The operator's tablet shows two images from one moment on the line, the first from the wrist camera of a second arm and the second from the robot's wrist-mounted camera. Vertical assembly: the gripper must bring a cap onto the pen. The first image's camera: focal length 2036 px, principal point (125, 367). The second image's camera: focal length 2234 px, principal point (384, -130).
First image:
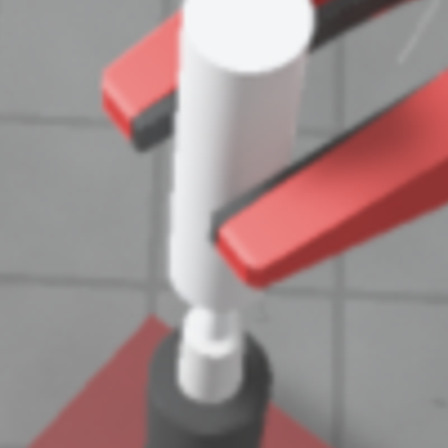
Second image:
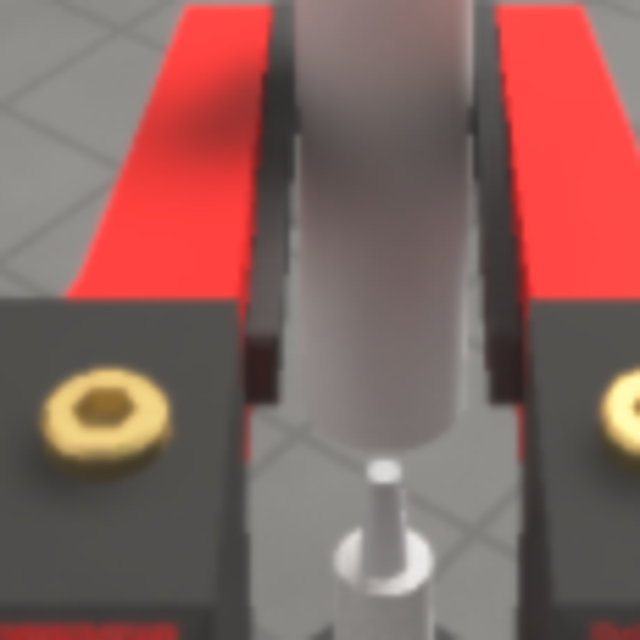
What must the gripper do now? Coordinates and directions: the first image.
It's lined up and straight, so guide it straight on.
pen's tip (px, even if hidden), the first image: (218, 295)
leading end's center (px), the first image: (221, 268)
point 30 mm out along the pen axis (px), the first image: (233, 149)
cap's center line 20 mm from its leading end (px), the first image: (231, 169)
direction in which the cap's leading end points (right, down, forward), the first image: [-0.01, 0.42, 0.91]
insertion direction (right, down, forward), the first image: [-0.01, 0.42, 0.91]
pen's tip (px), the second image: (383, 471)
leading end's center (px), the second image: (383, 398)
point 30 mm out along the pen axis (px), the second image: (383, 94)
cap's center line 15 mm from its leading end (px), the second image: (383, 212)
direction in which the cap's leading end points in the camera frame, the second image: [0.00, 0.88, 0.48]
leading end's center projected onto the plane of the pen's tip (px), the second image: (383, 471)
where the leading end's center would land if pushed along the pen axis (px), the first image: (218, 295)
